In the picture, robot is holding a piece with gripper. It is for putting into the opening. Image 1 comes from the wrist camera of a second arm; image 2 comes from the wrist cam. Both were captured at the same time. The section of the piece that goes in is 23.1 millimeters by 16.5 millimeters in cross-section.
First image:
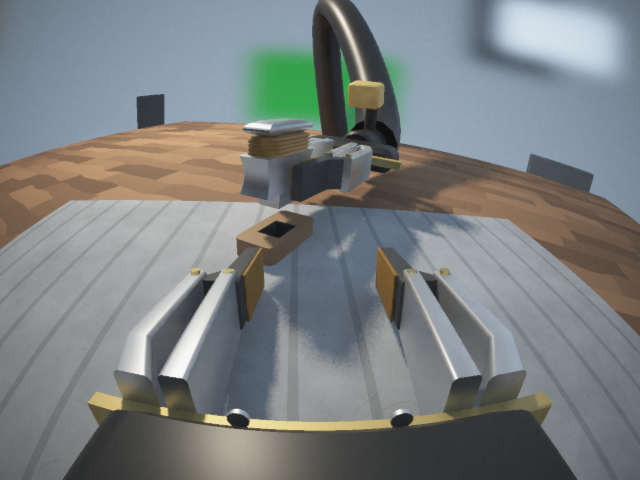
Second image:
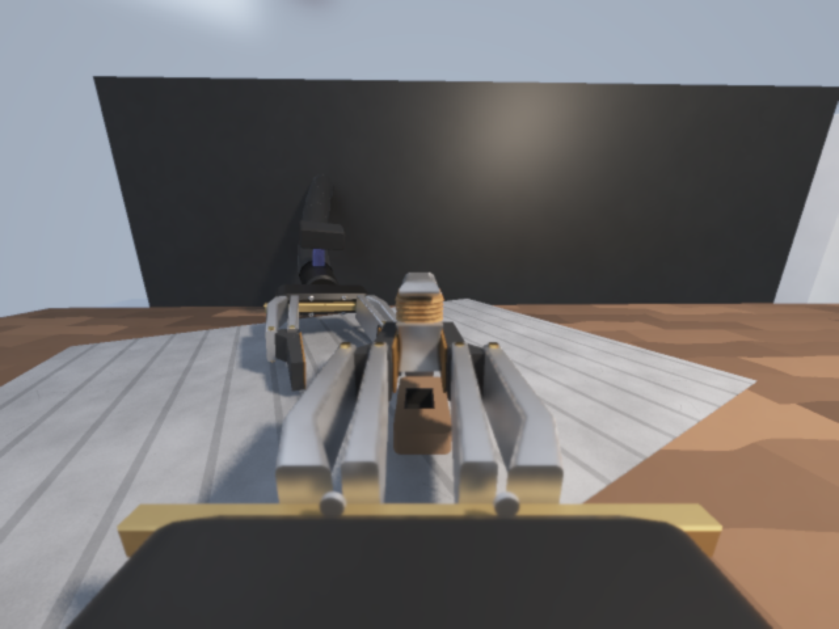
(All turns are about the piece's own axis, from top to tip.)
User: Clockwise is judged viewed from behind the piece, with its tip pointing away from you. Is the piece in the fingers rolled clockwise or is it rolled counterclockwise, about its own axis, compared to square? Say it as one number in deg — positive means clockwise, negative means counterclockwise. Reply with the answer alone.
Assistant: 0.0
